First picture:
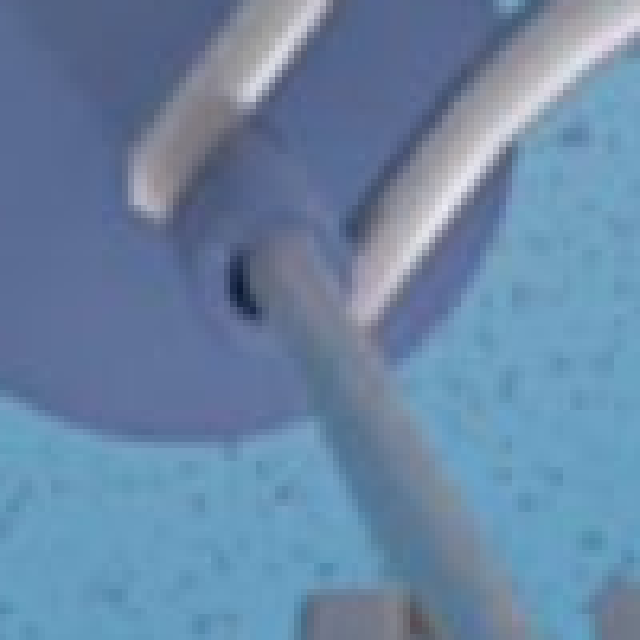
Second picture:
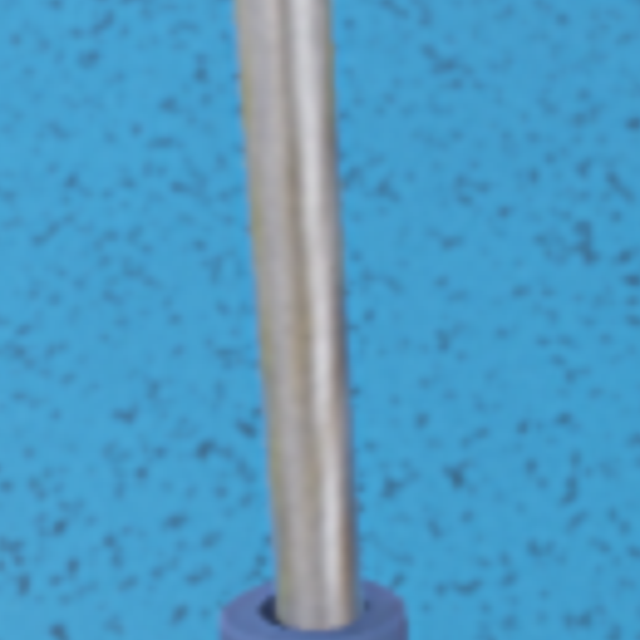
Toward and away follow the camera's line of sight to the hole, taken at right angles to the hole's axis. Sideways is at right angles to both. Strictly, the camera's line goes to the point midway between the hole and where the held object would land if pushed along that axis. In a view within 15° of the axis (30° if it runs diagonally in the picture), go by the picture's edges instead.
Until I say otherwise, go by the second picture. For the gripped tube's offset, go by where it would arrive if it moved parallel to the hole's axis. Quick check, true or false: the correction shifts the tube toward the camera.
False
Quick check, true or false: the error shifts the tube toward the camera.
True
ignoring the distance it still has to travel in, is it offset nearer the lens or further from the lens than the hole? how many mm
nearer the lens, 1 mm
